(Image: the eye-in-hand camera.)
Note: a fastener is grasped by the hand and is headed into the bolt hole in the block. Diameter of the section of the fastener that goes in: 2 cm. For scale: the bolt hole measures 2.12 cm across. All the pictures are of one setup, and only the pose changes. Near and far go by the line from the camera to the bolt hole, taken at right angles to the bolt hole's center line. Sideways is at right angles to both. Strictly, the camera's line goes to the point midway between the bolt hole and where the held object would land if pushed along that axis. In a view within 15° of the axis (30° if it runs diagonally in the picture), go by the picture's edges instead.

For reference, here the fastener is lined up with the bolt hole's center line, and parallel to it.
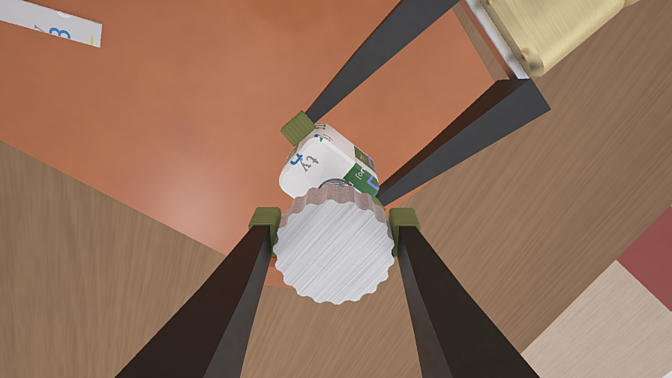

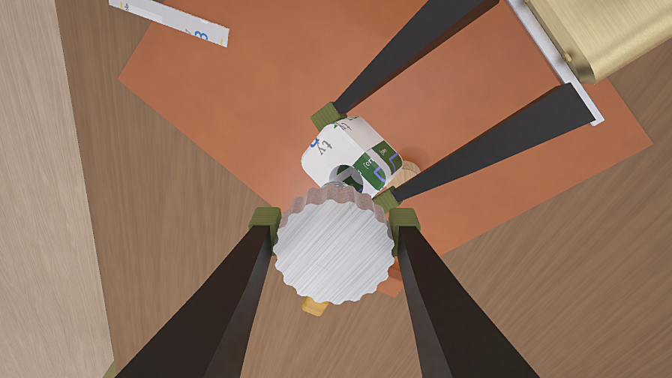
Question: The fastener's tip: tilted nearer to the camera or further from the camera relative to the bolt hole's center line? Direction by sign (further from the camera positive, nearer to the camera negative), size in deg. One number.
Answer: 18
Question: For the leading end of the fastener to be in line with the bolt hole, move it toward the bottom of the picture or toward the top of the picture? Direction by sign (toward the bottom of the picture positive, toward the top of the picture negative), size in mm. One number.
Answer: -3
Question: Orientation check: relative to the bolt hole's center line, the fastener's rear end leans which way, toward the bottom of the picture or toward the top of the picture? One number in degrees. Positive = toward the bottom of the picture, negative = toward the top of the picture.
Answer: 18
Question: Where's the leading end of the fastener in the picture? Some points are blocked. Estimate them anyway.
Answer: [335, 197]
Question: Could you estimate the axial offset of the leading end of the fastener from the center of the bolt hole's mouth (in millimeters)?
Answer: 16 mm
